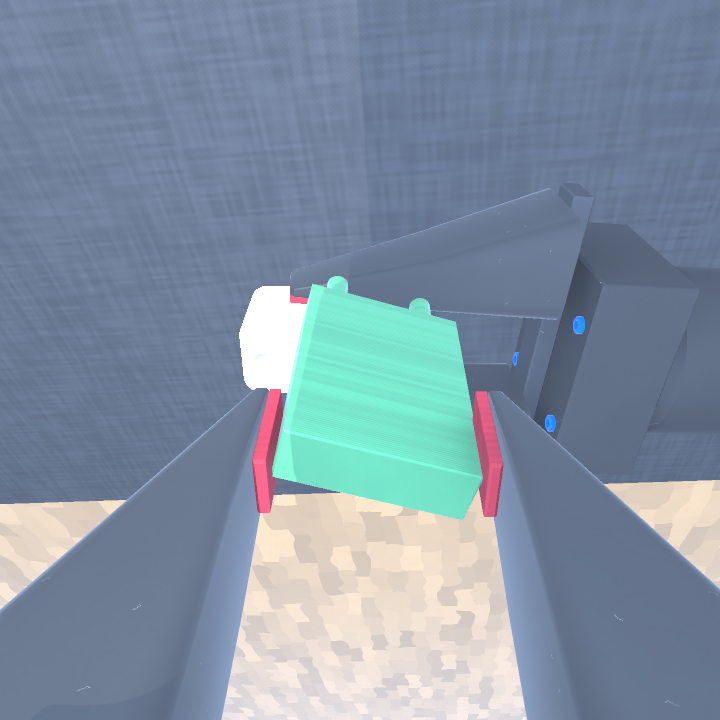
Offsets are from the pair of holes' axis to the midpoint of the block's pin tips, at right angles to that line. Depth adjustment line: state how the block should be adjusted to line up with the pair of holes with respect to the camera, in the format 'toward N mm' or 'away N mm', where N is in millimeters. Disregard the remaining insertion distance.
away 25 mm
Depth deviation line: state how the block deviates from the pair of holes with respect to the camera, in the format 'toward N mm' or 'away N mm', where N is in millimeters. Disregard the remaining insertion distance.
toward 25 mm
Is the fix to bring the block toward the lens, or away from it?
Away from the lens, 25 mm.
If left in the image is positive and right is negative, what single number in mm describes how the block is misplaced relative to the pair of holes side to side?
-18 mm
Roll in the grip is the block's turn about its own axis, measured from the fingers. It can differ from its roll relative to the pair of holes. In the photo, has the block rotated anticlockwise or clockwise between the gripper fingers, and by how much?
It has rotated 16° clockwise between the fingers.
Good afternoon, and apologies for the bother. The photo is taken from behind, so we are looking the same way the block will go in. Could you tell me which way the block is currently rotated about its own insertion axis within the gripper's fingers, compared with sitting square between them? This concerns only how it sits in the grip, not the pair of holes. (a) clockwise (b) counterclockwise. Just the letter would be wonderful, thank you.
a
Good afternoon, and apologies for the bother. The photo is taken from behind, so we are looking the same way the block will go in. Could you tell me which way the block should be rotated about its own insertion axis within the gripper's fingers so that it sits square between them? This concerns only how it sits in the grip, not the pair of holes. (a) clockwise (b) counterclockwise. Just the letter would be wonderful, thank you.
b
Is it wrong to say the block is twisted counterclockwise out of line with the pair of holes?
Yes
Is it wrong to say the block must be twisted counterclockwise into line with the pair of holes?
No
